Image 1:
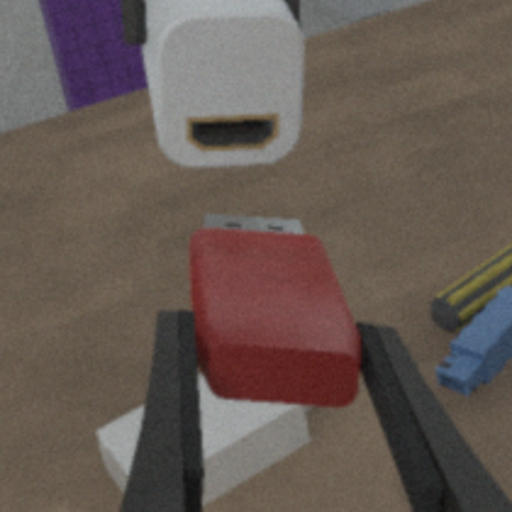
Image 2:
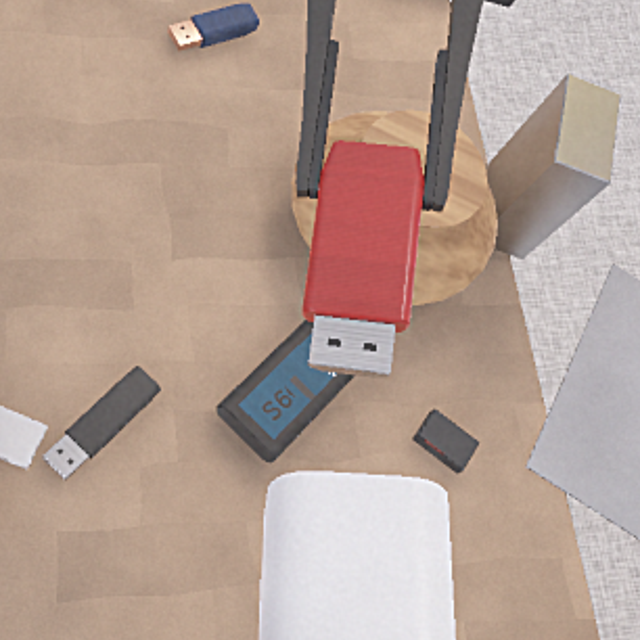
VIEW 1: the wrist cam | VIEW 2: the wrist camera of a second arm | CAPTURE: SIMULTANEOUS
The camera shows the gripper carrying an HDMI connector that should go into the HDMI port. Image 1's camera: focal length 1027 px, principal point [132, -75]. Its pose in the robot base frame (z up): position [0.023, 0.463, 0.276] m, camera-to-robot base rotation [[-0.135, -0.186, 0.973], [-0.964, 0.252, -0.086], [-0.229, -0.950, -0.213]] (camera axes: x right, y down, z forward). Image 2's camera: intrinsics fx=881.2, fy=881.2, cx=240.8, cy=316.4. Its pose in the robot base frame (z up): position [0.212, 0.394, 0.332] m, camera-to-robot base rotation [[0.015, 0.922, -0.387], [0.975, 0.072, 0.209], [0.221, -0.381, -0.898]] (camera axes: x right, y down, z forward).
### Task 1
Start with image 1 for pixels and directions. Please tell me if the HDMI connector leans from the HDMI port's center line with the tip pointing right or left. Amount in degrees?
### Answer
Right, 1°
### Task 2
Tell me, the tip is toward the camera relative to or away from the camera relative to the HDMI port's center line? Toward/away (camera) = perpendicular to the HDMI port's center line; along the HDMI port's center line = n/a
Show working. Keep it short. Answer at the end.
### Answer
Image 1: tip at [250, 230], HDMI port at [232, 132]
Image 2: tip at [348, 371], HDMI port at [341, 517]
Let g be the gap along the axis, d the offset away from image 1's camera, and s the offset to the right in image 1
s ≈ -1.9 mm
In image 1 it looks 14.4 mm out along the axis: 0.49 g + 0.87 d + 0.01 s = 14.4
In image 2 it looks 24.7 mm out along the axis: 0.96 g - 0.25 d + 0.11 s = 24.7
Solving: g = 26.4 mm, d = 1.7 mm
Answer: Away
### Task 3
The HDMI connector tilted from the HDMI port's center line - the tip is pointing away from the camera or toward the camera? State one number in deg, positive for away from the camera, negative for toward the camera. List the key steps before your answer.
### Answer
Tip at [250, 230]
30 mm back along its center line: [271, 323]
If it were straight, that would be at [293, 371]
The difference has a component of 47.9 px toward the camera
At about 6.89 px/mm, that's 47.9 / 6.89 = 7.0 mm
Its rear end leans asin(7.0 / 30) = 13° that way, so its tip points away from the camera
Answer: +13
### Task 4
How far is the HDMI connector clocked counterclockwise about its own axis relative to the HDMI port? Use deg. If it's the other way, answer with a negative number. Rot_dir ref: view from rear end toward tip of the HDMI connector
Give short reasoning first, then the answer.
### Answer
Across its tip, its midline runs from [203, 227] to [297, 234]
Matched to the HDMI port, that would run from [203, 231] to [298, 230]
So it's rolled about 4° clockwise
Answer: -4
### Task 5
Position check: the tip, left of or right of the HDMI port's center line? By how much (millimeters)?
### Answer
Left, 1.9 mm
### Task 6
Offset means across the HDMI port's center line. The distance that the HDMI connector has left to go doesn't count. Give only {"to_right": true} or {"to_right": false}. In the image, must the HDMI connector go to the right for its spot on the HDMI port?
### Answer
{"to_right": true}
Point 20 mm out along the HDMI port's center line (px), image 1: [252, 194]
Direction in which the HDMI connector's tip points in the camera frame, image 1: [0.03, -0.07, 1.00]
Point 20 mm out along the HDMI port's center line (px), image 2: [342, 400]
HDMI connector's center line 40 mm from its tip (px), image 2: [373, 163]
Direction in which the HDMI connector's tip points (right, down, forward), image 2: [-0.15, 0.95, -0.27]
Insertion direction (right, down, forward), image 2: [-0.06, 0.88, -0.48]
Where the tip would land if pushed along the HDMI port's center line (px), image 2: [348, 521]
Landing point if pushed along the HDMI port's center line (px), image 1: [224, 144]
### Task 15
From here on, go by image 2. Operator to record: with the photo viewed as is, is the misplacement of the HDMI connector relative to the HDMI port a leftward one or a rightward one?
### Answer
Rightward
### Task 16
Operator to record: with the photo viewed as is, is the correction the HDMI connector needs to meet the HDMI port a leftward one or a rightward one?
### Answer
Leftward
